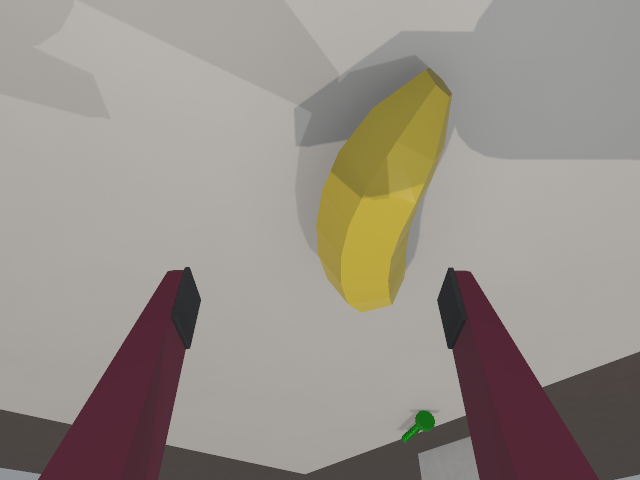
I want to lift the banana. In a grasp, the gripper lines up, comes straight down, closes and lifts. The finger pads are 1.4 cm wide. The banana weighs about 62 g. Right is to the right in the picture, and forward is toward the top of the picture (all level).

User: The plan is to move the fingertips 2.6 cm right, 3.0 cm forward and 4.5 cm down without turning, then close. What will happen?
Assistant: It slips out as the fingers close.

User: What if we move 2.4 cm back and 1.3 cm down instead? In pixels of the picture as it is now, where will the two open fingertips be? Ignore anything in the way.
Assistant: [219, 296] and [418, 296]

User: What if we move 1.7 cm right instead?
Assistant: [261, 283] and [507, 283]
